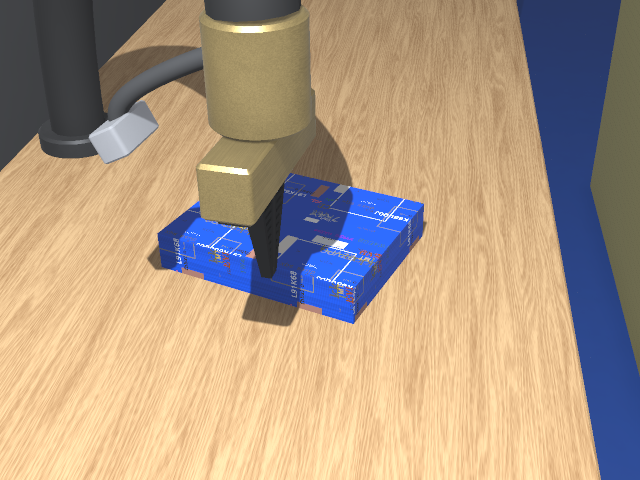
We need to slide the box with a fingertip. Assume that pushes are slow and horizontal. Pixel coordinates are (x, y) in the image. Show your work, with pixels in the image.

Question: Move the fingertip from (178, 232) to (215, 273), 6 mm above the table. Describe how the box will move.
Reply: Center of mass: (294, 234)
Looking along the push, its line passes 81 mm right of the center of mass.
Pushing on the right turns it counterclockwise.
Answer: It slides, and turns counterclockwise by about 25° (seen from above).
